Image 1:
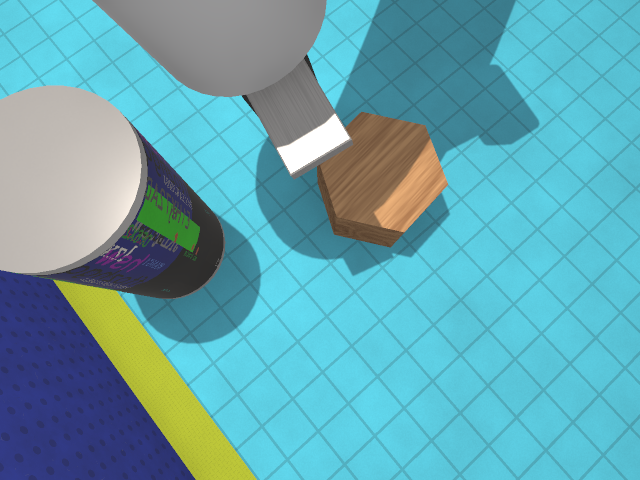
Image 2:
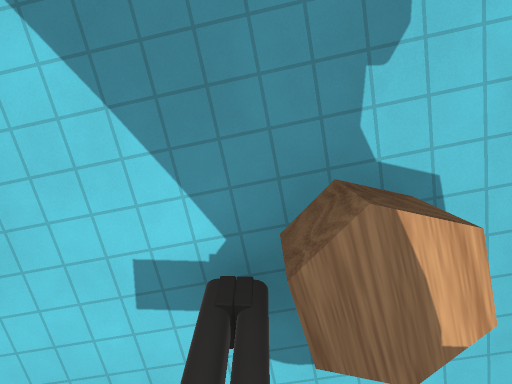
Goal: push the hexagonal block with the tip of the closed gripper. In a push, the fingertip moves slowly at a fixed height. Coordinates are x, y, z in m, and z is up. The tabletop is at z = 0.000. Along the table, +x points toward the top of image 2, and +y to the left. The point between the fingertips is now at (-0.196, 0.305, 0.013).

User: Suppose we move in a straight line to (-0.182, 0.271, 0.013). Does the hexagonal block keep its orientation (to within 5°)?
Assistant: Yes
